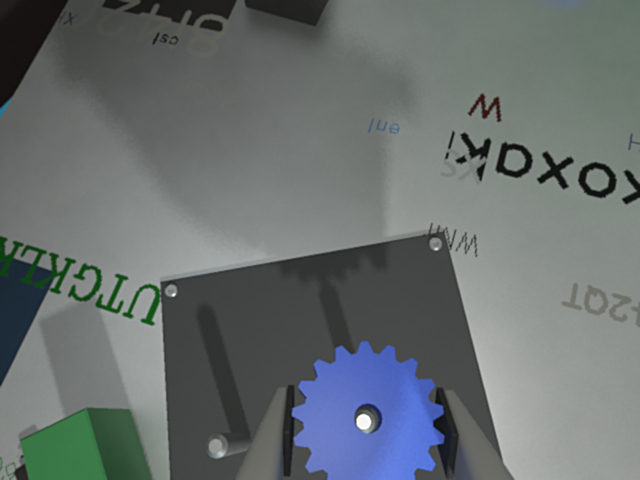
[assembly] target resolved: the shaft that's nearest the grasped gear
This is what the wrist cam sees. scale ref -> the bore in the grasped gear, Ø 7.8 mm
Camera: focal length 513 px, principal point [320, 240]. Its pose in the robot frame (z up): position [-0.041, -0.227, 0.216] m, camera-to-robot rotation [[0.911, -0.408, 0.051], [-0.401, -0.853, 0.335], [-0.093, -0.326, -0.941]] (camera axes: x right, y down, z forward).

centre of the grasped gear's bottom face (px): [365, 420]
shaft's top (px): [363, 421]
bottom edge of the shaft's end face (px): [363, 429]
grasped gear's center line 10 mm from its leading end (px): [368, 418]
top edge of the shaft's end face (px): [363, 414]
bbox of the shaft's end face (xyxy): [356, 414, 370, 429]
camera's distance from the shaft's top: 17.6 cm
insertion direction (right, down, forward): [0.09, 0.33, 0.94]
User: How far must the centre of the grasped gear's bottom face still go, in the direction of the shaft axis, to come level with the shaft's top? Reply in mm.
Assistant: Unclear from nearly end-on: probably 0 to 18 mm. A look from the side would settle it.
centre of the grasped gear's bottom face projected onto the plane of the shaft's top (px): [365, 419]
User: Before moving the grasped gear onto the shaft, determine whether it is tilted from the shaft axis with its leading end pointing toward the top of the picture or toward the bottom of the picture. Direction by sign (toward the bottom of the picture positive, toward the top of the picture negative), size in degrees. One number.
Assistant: +3
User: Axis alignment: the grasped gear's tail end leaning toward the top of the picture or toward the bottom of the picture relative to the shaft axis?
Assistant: up
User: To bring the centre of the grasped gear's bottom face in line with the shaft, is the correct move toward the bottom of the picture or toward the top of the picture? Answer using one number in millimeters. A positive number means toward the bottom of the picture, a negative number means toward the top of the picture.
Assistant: +0.6
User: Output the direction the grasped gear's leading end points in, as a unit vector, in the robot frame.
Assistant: [-0.11, -0.01, -0.99]
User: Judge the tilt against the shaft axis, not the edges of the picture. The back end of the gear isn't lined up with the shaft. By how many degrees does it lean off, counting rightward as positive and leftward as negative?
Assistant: +5°
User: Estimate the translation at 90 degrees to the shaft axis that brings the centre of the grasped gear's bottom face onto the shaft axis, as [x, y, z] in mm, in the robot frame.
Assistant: [-0.8, -0.3, 0.0]
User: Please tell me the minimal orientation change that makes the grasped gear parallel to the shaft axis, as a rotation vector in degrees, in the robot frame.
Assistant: [0, -6, 0]
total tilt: 6 degrees
